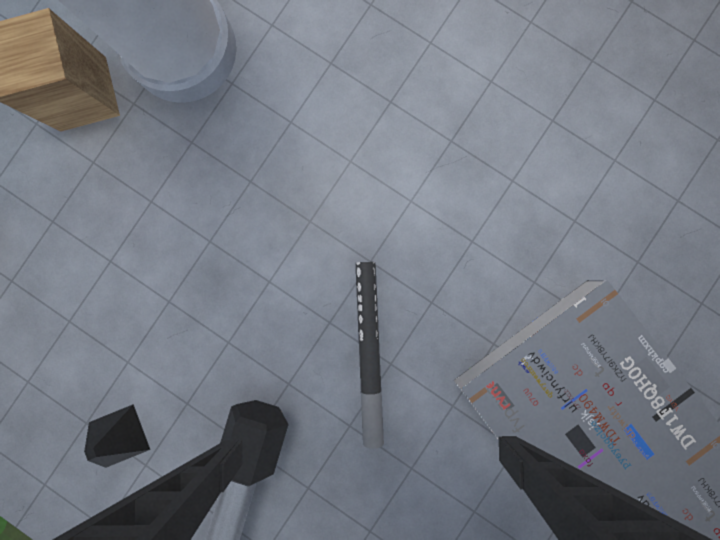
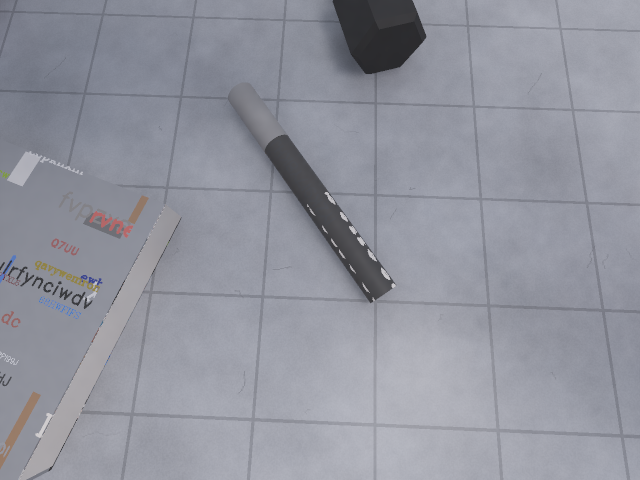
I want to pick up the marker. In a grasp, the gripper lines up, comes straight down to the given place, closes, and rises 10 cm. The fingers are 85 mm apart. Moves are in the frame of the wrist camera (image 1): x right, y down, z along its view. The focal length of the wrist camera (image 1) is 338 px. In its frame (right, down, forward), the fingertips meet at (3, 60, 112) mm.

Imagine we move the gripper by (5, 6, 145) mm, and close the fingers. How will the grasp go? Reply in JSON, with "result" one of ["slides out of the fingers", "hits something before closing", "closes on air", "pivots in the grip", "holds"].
{"result": "slides out of the fingers"}

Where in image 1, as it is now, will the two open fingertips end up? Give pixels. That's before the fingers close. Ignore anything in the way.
(314, 357) and (426, 355)

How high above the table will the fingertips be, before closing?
14 mm

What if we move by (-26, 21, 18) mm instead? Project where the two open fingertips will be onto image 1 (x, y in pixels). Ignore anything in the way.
(192, 482) and (412, 479)

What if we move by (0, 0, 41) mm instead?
(274, 403) and (461, 401)
